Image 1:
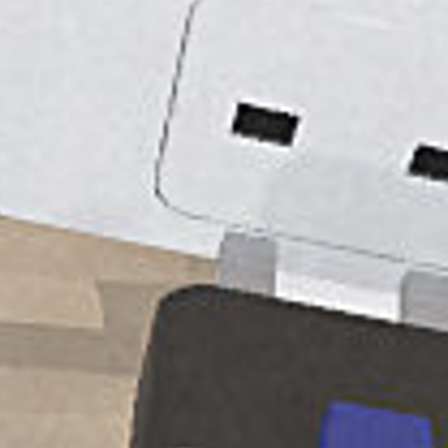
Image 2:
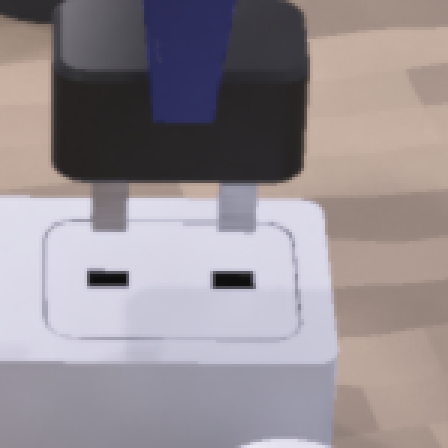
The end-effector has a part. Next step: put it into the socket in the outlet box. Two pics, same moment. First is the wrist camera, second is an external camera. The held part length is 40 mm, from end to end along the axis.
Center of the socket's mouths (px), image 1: (354, 145)
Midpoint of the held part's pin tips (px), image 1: (339, 262)
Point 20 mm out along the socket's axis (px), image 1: (351, 272)
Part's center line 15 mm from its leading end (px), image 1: (336, 364)
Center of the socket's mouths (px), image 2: (170, 279)
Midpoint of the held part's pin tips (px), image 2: (172, 226)
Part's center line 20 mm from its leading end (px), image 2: (176, 130)
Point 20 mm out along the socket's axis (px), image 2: (174, 185)
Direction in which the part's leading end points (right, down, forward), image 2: [0.01, 0.82, 0.58]
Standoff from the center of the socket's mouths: 14.6 mm
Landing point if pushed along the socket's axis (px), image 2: (169, 294)
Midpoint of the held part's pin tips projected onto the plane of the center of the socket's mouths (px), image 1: (342, 172)
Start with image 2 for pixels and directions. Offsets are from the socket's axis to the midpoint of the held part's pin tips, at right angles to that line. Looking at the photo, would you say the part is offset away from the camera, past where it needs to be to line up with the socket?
No
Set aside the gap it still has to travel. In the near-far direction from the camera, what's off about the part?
It's too near the camera.
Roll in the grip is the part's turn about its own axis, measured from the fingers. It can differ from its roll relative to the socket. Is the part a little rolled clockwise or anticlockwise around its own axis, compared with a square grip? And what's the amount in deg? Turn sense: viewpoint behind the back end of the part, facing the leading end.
0°
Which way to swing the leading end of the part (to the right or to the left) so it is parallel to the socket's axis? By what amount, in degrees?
0°
